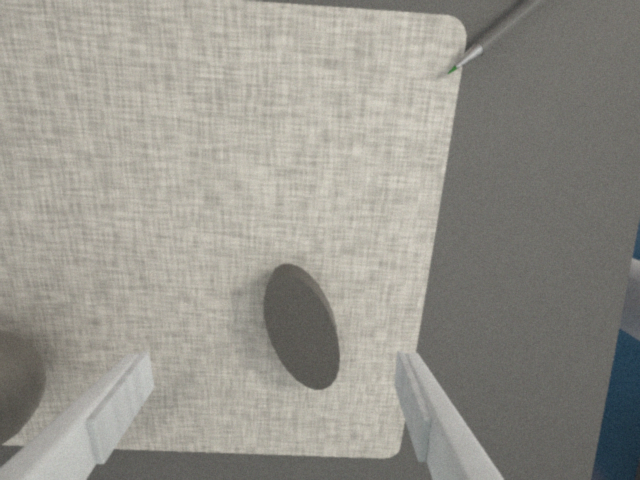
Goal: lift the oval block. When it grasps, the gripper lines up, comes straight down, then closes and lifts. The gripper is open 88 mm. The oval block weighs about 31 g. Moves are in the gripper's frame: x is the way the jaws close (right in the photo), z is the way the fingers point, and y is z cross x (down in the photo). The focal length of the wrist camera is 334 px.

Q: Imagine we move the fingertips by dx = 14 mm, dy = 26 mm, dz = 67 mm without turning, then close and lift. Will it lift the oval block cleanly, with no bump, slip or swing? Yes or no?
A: Yes

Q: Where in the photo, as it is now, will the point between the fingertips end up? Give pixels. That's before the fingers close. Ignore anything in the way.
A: (314, 330)
